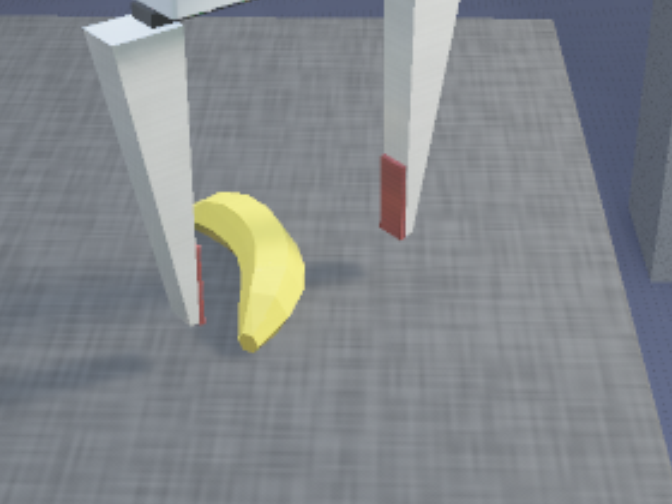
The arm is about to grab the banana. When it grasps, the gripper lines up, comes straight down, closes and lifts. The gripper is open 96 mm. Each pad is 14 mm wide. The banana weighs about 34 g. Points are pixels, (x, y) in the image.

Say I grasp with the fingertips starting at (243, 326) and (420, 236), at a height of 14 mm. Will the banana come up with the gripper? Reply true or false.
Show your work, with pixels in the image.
Way in: clear.
The fingers overlap it by 5 mm from their tips.
They meet a corner or a slope.
That's too steep for friction to hold.
Answer: false
